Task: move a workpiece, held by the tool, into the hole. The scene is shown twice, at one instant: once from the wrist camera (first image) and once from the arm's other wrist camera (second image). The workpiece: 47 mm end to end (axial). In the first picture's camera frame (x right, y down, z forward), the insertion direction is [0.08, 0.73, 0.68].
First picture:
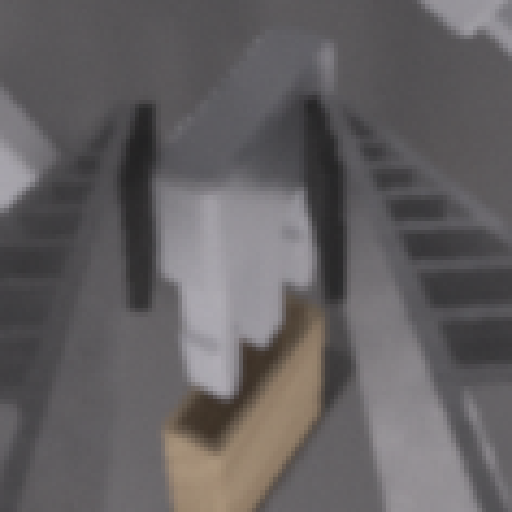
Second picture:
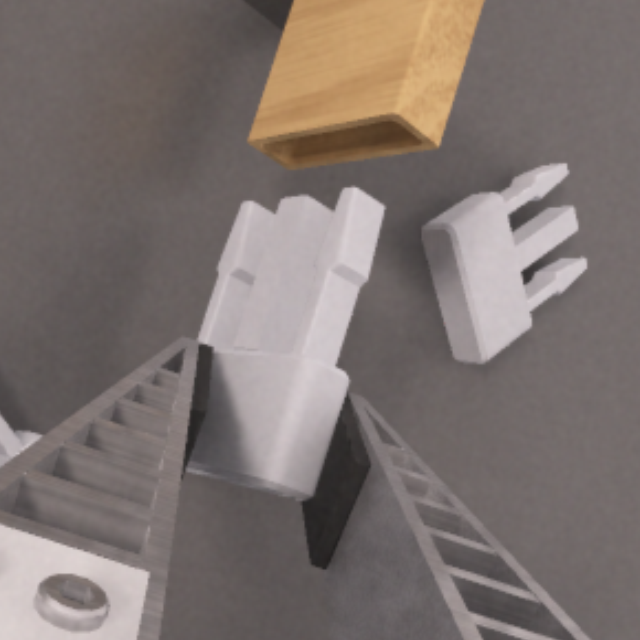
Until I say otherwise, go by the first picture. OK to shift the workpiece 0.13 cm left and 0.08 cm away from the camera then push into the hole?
Yes. It's already straight, so go ahead.

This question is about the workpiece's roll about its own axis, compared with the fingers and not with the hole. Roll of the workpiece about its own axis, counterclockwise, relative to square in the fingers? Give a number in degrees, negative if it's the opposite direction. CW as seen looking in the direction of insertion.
-32
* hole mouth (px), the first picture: x=246, y=366
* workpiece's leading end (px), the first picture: x=253, y=326
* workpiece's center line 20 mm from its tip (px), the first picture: x=251, y=240
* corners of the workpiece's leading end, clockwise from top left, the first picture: x=275, y=261, x=314, y=276, x=228, y=398, x=187, y=380
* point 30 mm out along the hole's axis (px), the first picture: x=242, y=243
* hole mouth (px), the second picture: x=336, y=144
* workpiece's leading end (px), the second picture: x=309, y=204
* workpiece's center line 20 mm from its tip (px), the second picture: x=272, y=319
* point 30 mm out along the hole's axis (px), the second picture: x=282, y=314
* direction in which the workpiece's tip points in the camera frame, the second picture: [0.31, -0.95, 0.09]
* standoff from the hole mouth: 1.15 cm
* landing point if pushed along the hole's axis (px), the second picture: x=330, y=140
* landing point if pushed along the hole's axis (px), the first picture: x=254, y=369

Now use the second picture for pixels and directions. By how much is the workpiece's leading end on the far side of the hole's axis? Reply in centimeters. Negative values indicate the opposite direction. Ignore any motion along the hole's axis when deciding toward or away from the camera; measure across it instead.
-0.10
